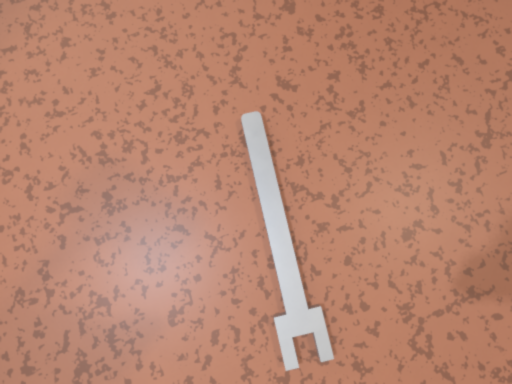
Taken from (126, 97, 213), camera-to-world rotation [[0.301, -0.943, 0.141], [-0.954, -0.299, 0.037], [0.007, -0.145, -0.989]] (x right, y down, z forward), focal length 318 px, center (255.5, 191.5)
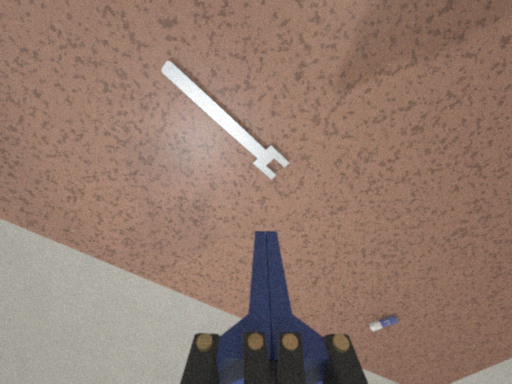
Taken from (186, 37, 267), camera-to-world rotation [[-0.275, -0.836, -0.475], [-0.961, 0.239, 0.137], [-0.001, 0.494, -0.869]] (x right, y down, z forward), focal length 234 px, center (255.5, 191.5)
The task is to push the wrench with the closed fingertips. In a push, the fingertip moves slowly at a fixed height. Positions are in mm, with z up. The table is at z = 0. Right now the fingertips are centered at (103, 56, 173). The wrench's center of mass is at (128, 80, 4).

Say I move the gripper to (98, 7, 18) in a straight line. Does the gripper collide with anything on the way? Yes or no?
No
